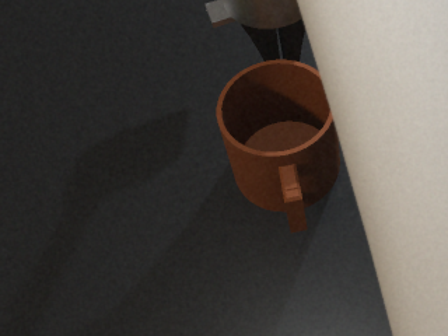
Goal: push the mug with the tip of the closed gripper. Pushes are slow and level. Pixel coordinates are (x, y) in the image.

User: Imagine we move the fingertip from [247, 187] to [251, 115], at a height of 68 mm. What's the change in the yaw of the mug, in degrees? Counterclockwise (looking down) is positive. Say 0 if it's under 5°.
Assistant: -31
